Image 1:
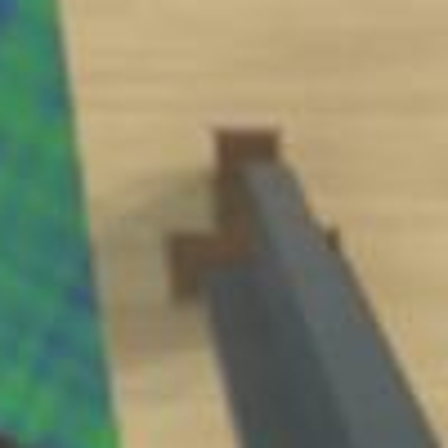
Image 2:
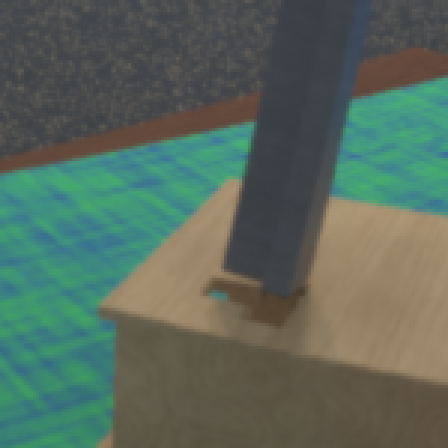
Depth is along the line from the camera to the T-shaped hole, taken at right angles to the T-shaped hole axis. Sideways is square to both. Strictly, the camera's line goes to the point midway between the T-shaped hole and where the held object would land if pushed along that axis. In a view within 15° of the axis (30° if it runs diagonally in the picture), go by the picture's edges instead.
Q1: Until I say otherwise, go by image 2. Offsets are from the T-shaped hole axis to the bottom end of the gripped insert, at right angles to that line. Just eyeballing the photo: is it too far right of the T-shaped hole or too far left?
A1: It's too far right.
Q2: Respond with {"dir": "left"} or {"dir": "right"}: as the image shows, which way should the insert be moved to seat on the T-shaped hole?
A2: {"dir": "left"}
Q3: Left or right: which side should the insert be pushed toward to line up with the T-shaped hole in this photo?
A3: left
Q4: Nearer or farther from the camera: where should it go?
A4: nearer
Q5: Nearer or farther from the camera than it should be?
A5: farther
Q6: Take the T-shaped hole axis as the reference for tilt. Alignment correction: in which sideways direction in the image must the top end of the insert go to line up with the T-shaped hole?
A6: Left
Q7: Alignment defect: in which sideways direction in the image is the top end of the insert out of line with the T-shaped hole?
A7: Right
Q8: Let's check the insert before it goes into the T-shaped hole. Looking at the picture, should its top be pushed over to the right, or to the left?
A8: Left
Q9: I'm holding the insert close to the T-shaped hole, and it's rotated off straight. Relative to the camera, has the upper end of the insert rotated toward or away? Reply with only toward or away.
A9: away
